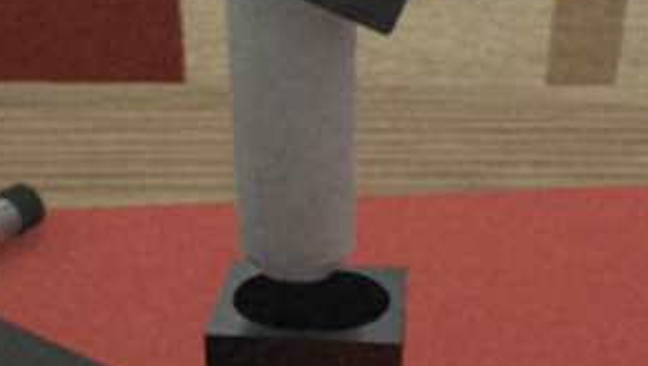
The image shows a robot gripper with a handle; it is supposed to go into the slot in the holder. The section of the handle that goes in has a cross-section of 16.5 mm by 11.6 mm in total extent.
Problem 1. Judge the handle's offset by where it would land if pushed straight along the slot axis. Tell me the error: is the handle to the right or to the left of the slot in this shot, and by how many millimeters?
To the left, 2.1 millimeters
